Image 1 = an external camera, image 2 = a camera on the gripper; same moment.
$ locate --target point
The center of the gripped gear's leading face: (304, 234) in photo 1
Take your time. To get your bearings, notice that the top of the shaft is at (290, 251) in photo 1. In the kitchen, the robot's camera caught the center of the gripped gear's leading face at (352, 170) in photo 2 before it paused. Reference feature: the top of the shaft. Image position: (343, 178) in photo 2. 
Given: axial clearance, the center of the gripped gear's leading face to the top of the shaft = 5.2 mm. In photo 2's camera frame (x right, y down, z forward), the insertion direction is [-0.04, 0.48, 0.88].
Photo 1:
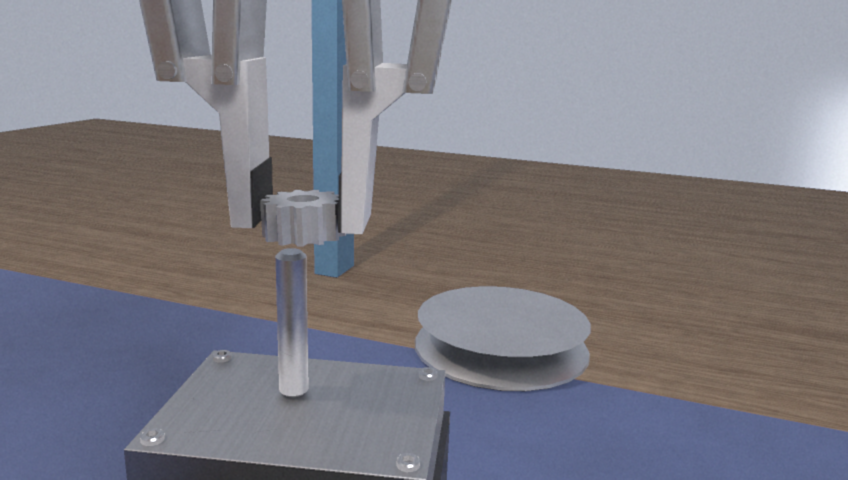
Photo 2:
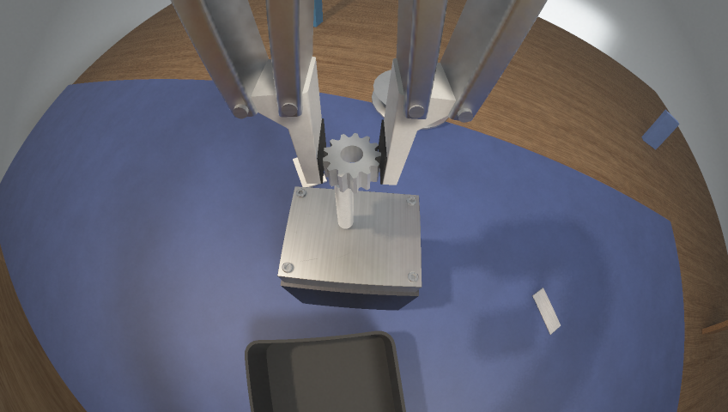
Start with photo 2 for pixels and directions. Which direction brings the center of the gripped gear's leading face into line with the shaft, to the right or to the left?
Left
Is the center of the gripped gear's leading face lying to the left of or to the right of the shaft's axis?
Right
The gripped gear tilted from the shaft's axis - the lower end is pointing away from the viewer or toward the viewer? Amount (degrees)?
Toward, 1°
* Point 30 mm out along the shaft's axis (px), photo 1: (288, 151)
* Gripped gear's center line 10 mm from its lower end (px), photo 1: (303, 201)
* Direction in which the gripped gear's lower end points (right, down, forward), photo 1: [0.00, 0.96, 0.28]
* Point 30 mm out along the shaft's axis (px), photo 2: (341, 132)
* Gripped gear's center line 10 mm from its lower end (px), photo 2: (351, 155)
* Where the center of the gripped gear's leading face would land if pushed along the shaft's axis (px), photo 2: (352, 177)
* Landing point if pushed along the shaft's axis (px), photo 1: (304, 251)
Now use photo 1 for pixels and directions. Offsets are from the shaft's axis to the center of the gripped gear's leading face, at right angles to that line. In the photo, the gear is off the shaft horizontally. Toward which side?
The right side
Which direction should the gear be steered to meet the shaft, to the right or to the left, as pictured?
It should be steered to the left.
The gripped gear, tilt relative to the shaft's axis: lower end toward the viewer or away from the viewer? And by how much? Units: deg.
Toward, 1°
